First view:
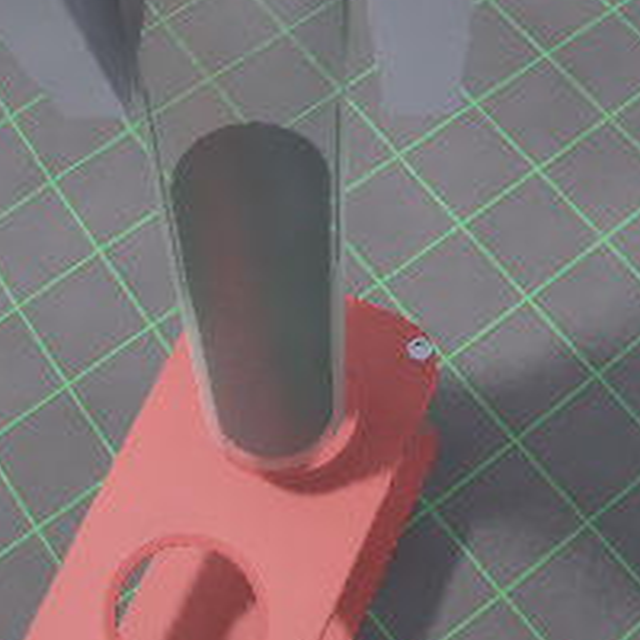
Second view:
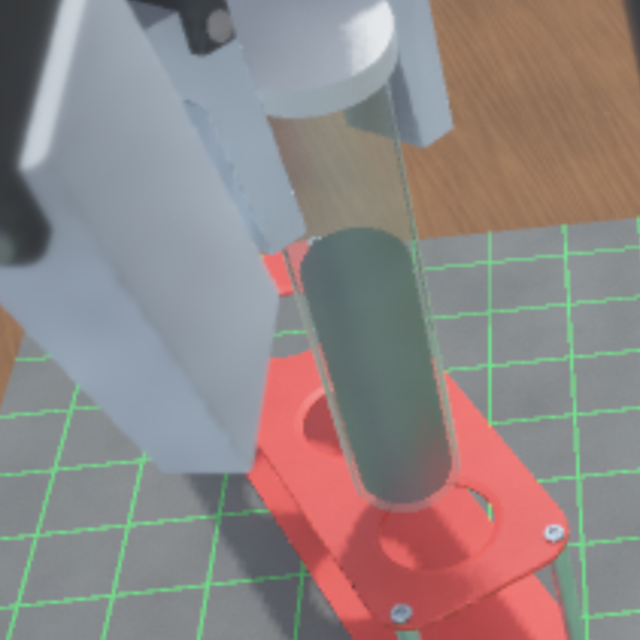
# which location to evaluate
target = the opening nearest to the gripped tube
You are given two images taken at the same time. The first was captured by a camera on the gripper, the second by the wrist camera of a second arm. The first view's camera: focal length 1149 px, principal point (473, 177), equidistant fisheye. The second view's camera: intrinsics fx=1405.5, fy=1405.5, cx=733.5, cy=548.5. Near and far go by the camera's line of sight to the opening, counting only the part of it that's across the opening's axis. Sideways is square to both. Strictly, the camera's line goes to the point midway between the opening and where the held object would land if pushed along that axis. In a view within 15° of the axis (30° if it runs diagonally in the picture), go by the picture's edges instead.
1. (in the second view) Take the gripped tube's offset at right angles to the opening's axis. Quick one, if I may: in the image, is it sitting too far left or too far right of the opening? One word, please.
left
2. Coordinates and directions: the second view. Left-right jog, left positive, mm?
-2.9 mm
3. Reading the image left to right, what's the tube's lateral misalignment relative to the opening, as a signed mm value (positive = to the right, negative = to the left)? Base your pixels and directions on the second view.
-2.9 mm
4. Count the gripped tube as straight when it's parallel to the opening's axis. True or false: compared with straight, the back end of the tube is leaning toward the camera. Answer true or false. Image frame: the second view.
true
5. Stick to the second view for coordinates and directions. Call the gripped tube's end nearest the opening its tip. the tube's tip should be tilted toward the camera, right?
yes
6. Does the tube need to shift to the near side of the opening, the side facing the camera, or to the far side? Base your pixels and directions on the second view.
near
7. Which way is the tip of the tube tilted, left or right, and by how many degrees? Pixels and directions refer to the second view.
Left, 2 degrees
